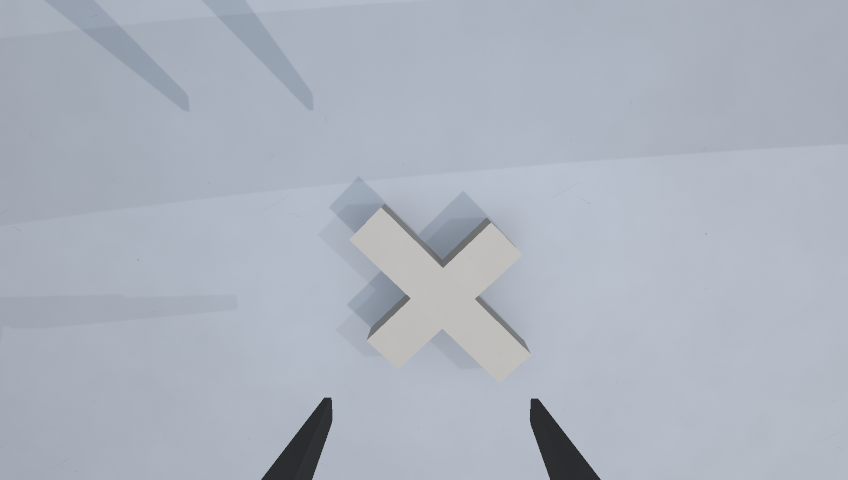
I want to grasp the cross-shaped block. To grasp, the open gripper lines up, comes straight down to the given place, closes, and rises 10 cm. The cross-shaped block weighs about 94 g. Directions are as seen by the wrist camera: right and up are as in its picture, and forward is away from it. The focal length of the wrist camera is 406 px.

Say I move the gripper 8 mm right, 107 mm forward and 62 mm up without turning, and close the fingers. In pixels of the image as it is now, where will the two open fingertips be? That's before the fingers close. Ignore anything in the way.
[386, 230] and [497, 229]

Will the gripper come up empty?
Yes

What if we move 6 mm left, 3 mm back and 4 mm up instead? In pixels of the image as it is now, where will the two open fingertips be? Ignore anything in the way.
[313, 399] and [515, 400]

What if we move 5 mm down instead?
[332, 422] and [530, 424]
